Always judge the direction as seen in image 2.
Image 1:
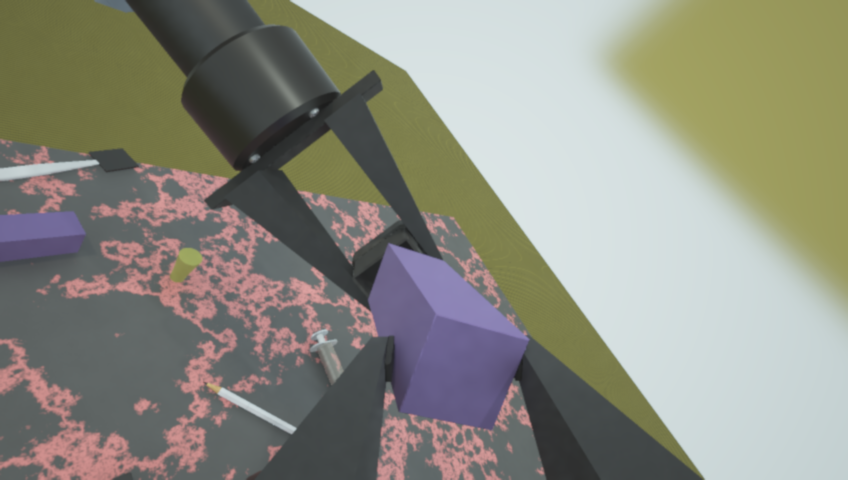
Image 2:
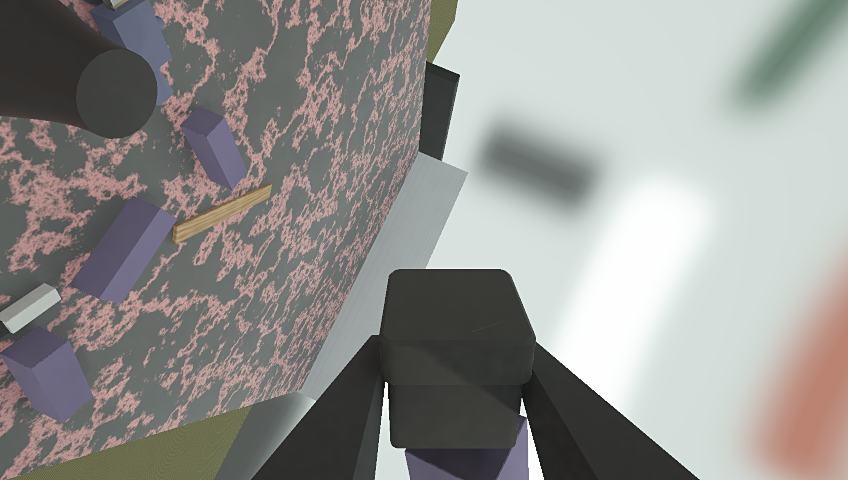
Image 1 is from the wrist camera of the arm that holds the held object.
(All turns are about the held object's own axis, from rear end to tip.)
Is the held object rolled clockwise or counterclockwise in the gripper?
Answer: counterclockwise
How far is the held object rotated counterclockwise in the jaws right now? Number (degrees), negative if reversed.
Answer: 21
